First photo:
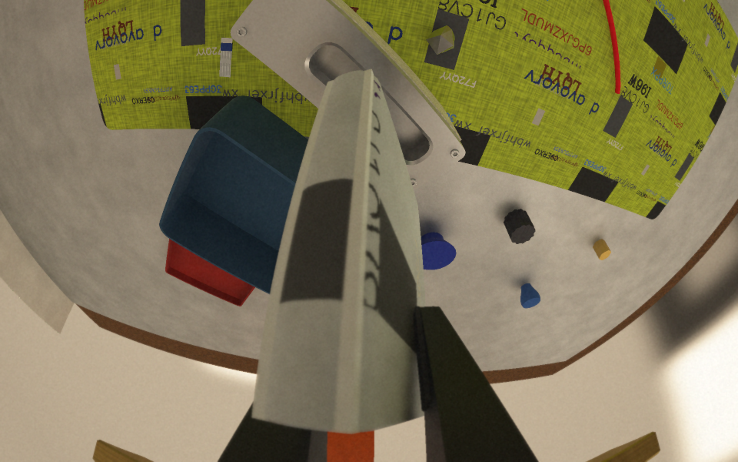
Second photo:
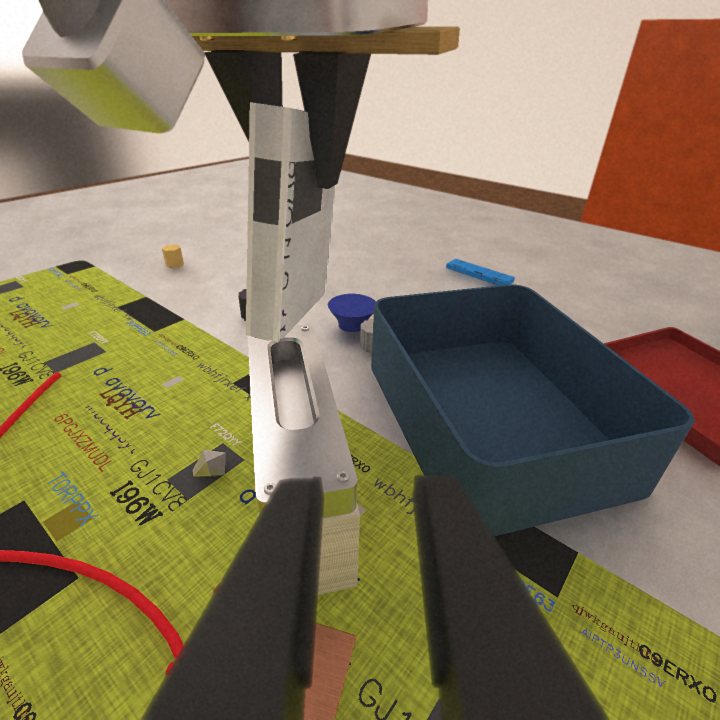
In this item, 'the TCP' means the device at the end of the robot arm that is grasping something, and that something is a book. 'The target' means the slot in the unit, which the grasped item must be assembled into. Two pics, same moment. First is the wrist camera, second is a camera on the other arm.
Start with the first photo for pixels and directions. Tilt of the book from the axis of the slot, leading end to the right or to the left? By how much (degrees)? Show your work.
Leading end at (382, 158)
50 mm back along its center line: (381, 281)
If it were straight, that would be at (386, 264)
The difference has a component of 5.4 px to the left
At about 3.85 px/mm, that's 5.4 / 3.85 = 1.4 mm
Its back end leans asin(1.4 / 50) = 2° that way, so its leading end points to the right
Answer: Right, 2°
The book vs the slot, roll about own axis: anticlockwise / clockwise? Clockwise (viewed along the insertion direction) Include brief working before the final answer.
Across its leading end, its midline runs from (361, 163) to (403, 154)
Matched to the slot, that would run from (366, 169) to (398, 147)
So it's rolled about 26° clockwise
Answer: Clockwise
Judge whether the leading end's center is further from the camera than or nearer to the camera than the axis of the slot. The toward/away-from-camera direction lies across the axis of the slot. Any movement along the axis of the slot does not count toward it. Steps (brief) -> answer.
The first photo: leading end at (382, 158), slot at (373, 107)
The second photo: leading end at (290, 310), slot at (290, 377)
Let g be the gap along the axis, d the offset away from the first photo's camera, and s the offset to the right in the first photo
s ≈ 2.9 mm
In the first photo it looks 19.4 mm out along the axis: 0.35 g + 0.94 d - 0.03 s = 19.4
In the second photo it looks 32.5 mm out along the axis: 0.8 g + 0.48 d + 0.36 s = 32.5
Solving: g = 34.6 mm, d = 7.8 mm
Answer: Further
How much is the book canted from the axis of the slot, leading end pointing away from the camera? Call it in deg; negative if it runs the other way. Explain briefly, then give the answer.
If it were straight, the book would be seen about 31° from end-on
It's seen about 41° from end-on
Its back end leans 41 - 31 = 10° further from the camera, so its leading end points nearer to the camera
Answer: -10
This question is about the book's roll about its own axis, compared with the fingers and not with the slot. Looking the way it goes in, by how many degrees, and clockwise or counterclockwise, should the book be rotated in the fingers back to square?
It should be rotated 16° clockwise back to square.
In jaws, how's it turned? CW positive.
-16°
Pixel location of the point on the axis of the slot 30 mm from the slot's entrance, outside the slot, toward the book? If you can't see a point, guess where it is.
(373, 135)
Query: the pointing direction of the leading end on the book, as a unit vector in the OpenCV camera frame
[0.03, -0.82, 0.57]
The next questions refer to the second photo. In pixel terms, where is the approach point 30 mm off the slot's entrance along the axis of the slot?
(287, 327)
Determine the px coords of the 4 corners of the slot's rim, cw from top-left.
(269, 340), (298, 337), (318, 423), (280, 429)
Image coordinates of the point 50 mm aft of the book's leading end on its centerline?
(297, 204)
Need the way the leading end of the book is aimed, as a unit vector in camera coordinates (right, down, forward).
[-0.13, 0.89, 0.44]
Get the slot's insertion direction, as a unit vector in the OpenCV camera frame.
[-0.02, 0.83, 0.56]
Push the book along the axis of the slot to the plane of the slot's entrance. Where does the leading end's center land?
(294, 367)
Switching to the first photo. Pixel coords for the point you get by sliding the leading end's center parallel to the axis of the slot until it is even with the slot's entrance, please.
(380, 122)
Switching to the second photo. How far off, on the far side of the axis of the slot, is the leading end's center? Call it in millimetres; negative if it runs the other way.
8.0
